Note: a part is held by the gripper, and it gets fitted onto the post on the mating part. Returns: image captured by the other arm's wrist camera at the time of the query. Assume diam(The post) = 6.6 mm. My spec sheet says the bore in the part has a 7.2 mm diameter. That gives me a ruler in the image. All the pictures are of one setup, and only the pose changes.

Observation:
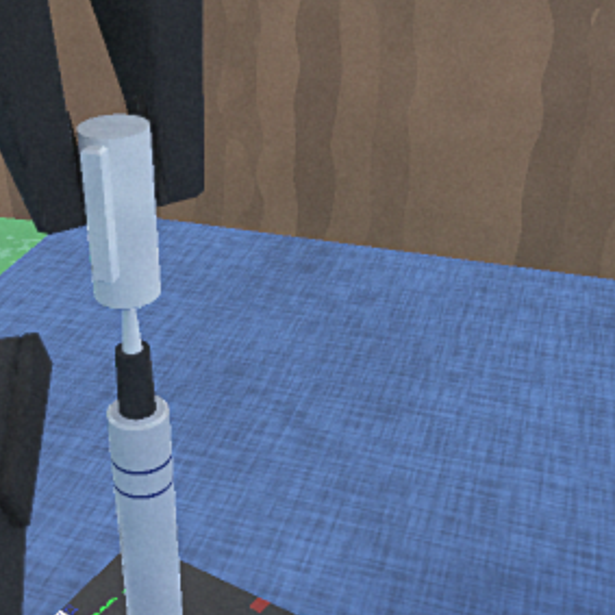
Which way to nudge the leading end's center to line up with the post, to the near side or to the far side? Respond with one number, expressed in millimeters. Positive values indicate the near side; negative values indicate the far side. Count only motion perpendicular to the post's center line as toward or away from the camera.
0.0

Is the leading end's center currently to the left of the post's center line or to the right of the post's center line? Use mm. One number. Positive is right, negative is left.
0.0

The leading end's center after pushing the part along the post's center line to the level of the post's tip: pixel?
(128, 306)

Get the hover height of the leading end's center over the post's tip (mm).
2.3

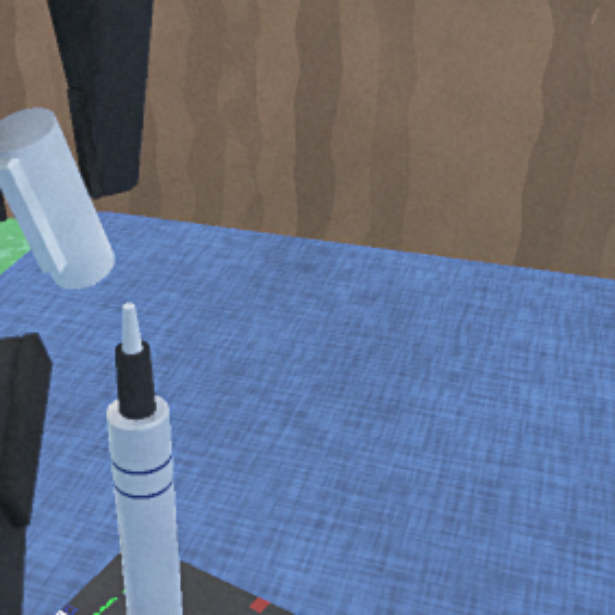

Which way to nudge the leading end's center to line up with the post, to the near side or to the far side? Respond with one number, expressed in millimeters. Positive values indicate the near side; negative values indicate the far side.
7.3

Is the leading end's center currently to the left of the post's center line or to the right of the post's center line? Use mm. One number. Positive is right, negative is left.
-6.6

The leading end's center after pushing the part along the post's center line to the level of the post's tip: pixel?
(86, 288)

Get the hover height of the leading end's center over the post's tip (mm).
4.0

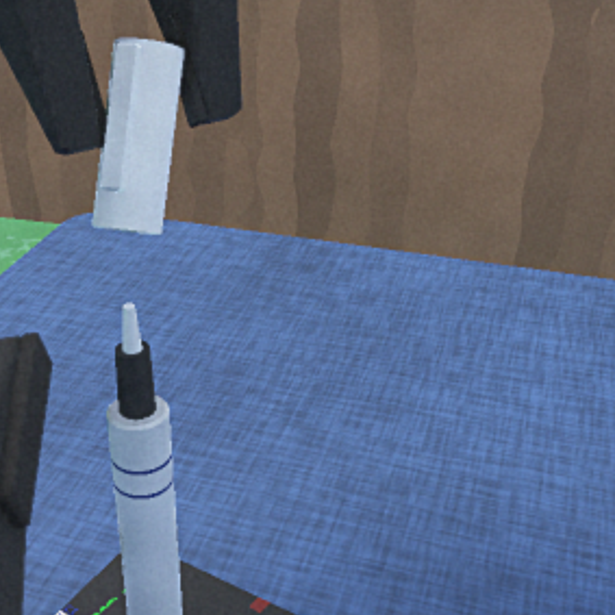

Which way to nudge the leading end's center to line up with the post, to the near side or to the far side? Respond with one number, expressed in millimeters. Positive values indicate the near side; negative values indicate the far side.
-1.4

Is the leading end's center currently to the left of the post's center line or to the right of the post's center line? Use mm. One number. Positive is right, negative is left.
0.7

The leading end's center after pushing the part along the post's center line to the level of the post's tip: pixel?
(133, 310)

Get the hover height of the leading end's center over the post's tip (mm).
14.1

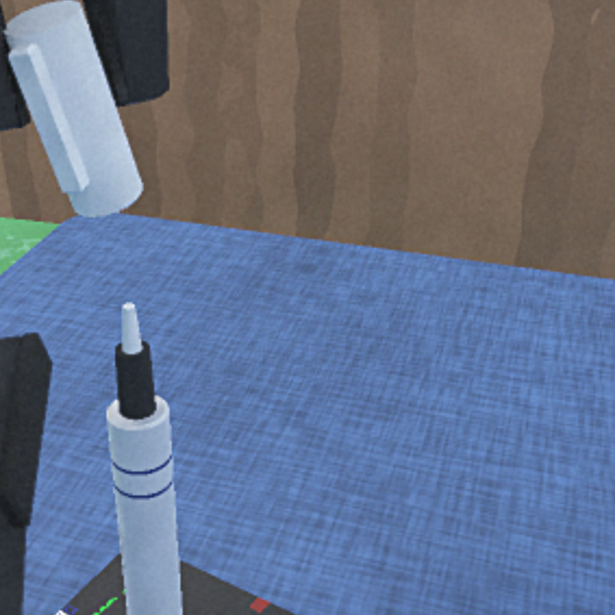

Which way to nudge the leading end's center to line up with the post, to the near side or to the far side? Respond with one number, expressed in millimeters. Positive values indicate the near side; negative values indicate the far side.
-4.1

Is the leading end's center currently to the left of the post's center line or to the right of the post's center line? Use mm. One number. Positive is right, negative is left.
-1.6

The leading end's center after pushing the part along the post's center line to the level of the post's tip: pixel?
(119, 319)

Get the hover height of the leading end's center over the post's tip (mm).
21.0

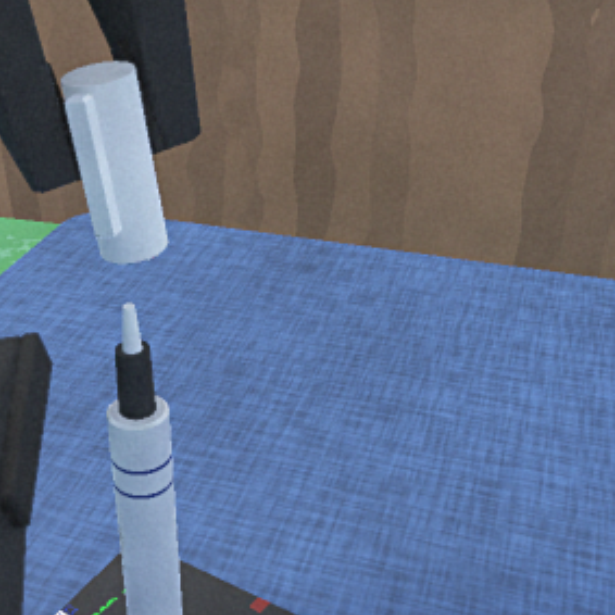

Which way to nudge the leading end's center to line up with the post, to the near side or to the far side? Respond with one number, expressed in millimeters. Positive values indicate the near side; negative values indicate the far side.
-0.8

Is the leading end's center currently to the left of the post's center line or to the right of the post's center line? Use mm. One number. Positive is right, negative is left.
1.7

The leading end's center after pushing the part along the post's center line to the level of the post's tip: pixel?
(139, 307)

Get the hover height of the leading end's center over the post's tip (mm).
10.7

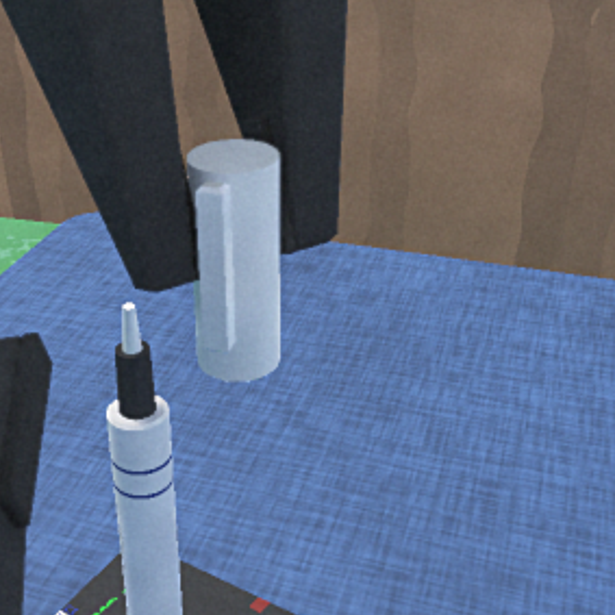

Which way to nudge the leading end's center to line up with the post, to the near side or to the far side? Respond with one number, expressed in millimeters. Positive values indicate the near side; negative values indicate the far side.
-31.1

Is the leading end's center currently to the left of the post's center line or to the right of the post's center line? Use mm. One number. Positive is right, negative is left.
15.4

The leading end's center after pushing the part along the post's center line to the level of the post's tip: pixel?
(239, 414)

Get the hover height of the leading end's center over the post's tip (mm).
8.8

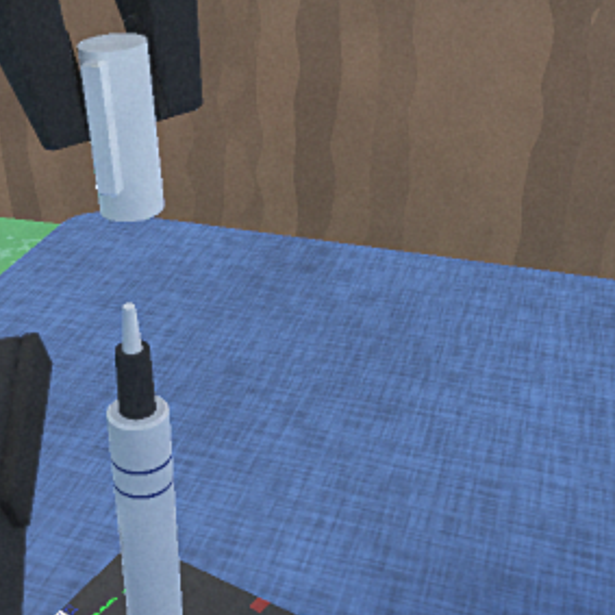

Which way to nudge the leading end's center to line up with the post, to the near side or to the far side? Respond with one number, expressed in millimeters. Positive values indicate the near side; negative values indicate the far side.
12.5

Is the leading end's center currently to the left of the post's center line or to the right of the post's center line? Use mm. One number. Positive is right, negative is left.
1.9

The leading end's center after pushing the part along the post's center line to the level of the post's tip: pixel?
(137, 269)

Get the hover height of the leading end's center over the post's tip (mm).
11.4
